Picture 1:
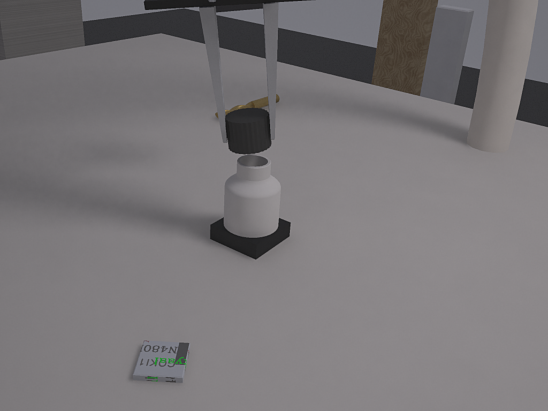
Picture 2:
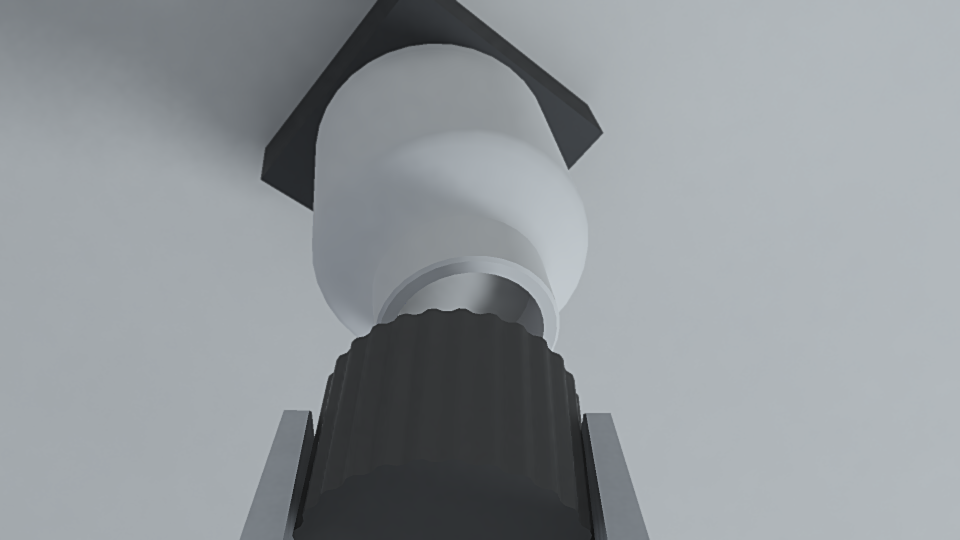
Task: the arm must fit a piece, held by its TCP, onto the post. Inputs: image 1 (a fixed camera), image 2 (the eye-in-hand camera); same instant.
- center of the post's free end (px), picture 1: x=254, y=160
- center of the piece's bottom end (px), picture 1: x=250, y=145
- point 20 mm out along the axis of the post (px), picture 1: x=255, y=137
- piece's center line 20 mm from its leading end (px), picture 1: x=247, y=121
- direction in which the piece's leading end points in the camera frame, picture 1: [0.08, 0.87, 0.48]
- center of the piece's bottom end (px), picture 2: x=452, y=409
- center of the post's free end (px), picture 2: x=468, y=335
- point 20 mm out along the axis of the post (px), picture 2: x=487, y=433
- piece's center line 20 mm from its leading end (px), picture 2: x=445, y=530
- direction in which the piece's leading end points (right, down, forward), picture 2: [0.01, -0.57, 0.82]
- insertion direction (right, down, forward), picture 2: [-0.13, -0.56, 0.82]
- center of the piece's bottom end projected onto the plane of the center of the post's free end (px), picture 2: x=442, y=345
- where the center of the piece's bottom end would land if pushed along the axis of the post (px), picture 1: x=249, y=161
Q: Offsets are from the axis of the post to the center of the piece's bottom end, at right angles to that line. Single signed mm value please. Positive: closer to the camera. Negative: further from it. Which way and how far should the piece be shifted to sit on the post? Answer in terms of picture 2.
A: 1.0
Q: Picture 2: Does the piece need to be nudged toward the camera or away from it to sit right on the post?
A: Toward it
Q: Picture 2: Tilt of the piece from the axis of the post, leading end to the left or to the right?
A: right
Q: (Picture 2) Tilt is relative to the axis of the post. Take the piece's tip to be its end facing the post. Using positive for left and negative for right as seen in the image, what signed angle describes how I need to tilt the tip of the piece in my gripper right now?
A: 8°
